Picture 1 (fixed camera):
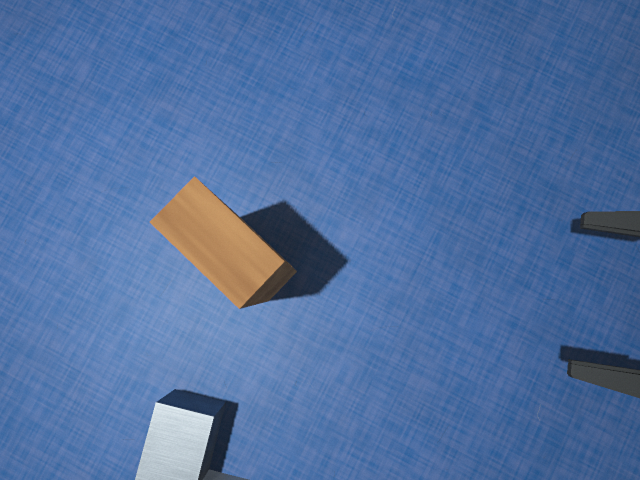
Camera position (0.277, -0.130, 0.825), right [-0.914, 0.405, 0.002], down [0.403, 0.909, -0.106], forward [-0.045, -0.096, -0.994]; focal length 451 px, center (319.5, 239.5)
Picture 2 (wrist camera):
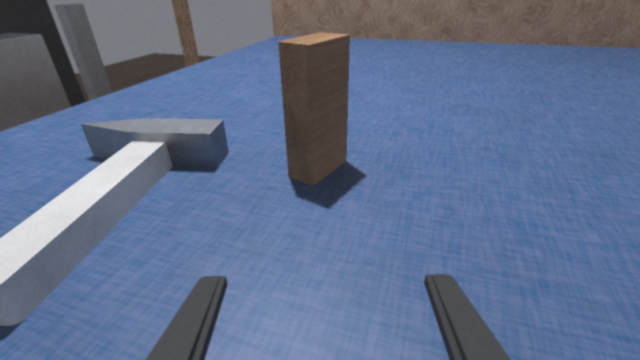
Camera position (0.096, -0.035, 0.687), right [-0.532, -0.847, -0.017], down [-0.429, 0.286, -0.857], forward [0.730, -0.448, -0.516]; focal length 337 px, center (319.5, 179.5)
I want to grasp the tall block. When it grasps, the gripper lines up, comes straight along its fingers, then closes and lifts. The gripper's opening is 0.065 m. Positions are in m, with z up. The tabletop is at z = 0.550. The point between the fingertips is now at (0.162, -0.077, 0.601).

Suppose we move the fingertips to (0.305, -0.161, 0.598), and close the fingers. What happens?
It's held firmly, and lifts cleanly.
